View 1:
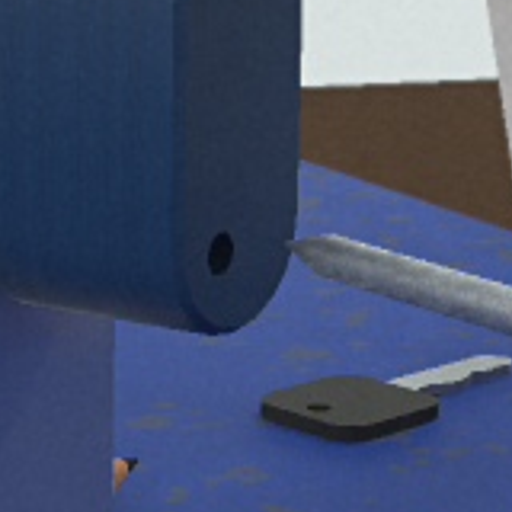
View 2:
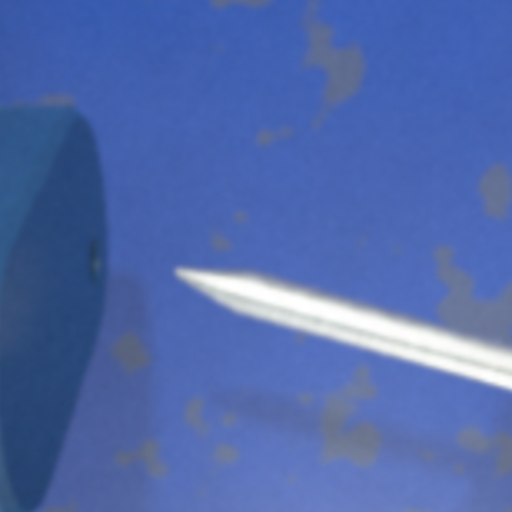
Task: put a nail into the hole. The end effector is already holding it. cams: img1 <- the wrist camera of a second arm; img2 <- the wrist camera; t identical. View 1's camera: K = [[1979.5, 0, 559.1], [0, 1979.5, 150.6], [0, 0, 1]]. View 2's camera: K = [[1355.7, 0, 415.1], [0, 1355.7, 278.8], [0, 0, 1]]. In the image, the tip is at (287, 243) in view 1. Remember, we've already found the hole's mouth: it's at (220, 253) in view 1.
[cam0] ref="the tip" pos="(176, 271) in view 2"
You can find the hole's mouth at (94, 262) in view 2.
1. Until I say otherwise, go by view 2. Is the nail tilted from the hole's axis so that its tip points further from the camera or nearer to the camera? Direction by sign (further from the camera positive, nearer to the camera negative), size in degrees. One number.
-10
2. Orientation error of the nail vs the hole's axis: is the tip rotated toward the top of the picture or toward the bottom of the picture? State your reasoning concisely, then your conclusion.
Tip at (176, 271)
30 mm back along its center line: (471, 355)
If it were straight, that would be at (492, 265)
The difference has a component of 91.8 px toward the bottom of the picture
At about 10.29 px/mm, that's 91.8 / 10.29 = 8.9 mm
Its rear end leans asin(8.9 / 30) = 17° that way, so its tip points toward the top of the picture
=> up
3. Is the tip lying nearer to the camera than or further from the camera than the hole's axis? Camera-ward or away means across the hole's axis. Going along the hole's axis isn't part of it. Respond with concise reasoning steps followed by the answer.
View 2: tip at (176, 271), hole at (94, 262)
View 1: tip at (287, 243), hole at (220, 253)
Let g be the gap along the axis, d the offset away from view 2's camera, and s the offset downward in view 2
s ≈ 1.1 mm
In view 2 it looks 7.5 mm out along the axis: 0.98 g + 0.19 d = 7.5
In view 1 it looks -2.1 mm across the axis (down is positive): 0.98 d - 0.21 s = -2.1
Solving: g = 8.0 mm, d = -1.9 mm
=> nearer
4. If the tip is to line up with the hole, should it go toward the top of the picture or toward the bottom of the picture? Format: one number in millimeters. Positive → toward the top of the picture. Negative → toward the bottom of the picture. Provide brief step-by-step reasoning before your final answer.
Tip at (176, 271), hole at (94, 262)
Gap along the axis ≈ 8.0 mm
Pushed straight in, it lands at (90, 273)
Its miss has a component of 11.2 px toward the bottom of the picture
Scale that way ≈ 10.54 px/mm
Offset = 11.2 / 10.54 = 1.1 mm
=> 1.1
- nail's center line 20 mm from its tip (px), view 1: (419, 283)
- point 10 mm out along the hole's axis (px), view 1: (304, 266)
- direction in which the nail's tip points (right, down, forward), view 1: [-0.72, -0.16, 0.68]
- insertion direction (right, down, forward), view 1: [-0.91, -0.11, 0.39]
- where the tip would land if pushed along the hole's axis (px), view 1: (220, 233)
